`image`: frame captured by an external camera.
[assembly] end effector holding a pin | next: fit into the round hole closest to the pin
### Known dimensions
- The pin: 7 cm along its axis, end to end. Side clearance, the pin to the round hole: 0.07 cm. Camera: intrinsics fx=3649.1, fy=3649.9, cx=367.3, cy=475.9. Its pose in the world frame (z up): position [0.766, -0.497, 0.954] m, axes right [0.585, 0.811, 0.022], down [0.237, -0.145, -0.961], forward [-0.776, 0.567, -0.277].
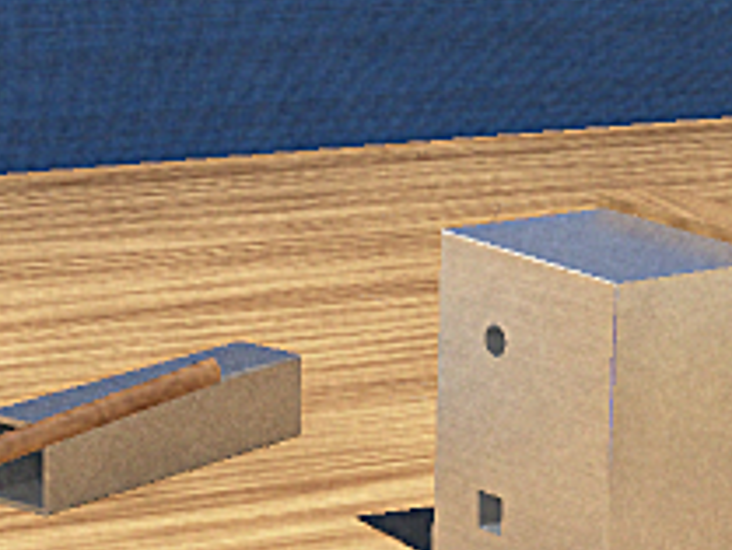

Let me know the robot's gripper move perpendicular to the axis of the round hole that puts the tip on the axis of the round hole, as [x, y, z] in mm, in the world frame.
[1.7, 0.0, -1.8]
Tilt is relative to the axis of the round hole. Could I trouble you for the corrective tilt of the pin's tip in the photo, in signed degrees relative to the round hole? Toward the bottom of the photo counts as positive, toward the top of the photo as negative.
+10°
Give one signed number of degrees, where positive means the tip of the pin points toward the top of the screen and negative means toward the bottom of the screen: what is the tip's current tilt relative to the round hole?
10
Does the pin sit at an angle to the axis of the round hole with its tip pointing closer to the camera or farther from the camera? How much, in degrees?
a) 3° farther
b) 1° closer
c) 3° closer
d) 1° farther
c
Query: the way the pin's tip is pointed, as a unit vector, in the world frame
[0.00, 0.98, 0.18]
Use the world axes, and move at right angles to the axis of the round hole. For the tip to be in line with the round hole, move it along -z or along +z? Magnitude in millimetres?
2 mm -z
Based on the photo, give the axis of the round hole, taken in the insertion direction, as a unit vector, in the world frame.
[0.00, 1.00, 0.00]
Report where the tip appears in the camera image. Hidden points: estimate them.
(213, 370)
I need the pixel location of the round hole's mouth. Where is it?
(495, 340)
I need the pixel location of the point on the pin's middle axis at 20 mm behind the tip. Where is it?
(108, 409)
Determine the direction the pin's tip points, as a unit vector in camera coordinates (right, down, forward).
[0.80, -0.32, 0.51]
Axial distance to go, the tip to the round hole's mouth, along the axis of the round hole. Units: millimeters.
55 mm
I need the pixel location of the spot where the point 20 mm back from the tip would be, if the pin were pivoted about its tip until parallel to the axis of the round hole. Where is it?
(106, 387)
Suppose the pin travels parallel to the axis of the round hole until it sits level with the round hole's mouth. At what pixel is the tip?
(489, 328)
